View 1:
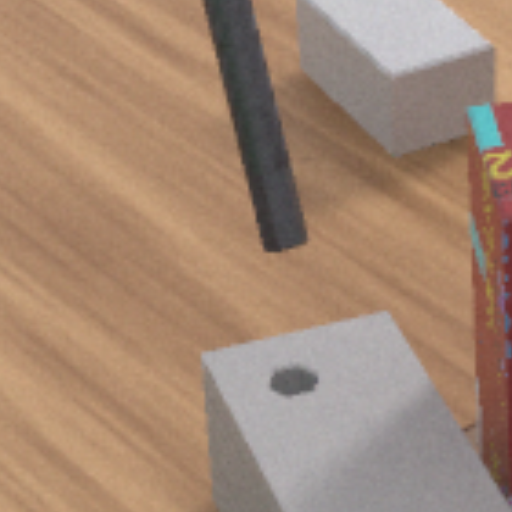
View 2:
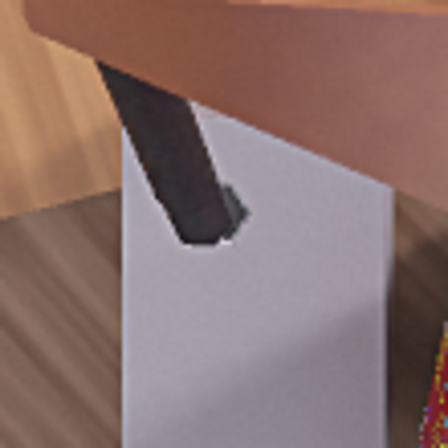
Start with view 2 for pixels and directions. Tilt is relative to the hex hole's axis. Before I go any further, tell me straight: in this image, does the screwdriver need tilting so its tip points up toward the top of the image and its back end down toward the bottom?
Yes
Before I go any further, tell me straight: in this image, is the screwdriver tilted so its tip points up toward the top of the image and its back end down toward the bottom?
No
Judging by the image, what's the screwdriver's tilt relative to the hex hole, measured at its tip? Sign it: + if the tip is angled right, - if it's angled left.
2°
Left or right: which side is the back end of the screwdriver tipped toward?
Left
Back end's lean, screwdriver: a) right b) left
b
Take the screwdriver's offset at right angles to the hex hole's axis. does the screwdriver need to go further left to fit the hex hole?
yes
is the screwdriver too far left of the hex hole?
no
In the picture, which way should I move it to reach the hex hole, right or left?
left
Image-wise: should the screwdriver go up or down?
Down
